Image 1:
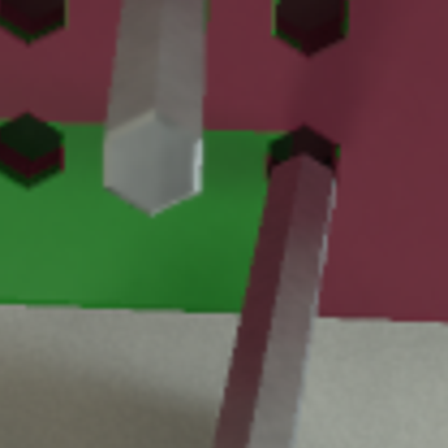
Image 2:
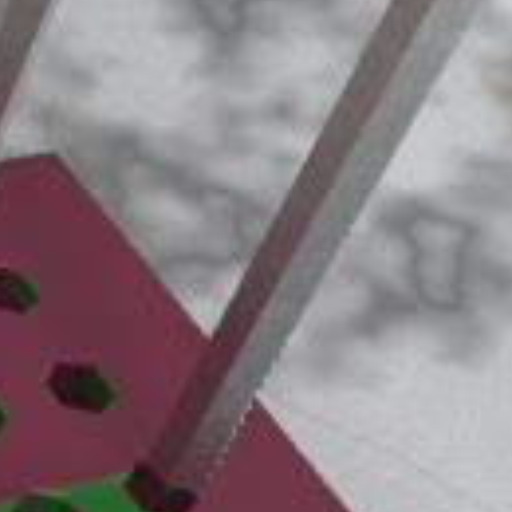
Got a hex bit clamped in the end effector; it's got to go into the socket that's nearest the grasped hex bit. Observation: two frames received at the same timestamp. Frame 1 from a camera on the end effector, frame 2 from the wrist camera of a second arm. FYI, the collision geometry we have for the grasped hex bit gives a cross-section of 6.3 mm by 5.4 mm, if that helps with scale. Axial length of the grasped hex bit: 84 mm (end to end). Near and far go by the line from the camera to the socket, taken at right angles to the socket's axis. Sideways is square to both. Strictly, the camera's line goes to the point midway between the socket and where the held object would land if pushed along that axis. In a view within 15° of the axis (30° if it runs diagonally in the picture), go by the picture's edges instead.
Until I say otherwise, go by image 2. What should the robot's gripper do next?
Tilt the hex bit's rear end 8 deg away from the camera, pivoting on its leading end. Then push it straight in.
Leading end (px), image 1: (302, 184)
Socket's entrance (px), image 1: (302, 163)
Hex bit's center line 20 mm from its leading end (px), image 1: (283, 288)
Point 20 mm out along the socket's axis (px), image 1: (309, 246)
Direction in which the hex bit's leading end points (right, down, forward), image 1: [0.08, -0.45, 0.89]
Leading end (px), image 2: (178, 466)
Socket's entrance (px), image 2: (159, 490)
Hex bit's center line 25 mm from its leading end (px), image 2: (281, 280)
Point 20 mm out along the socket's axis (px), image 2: (245, 328)
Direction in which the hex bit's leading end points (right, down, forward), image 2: [-0.20, 0.63, 0.75]
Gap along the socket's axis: 3.8 mm
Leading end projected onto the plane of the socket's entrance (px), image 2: (163, 495)
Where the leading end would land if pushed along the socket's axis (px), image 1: (301, 170)
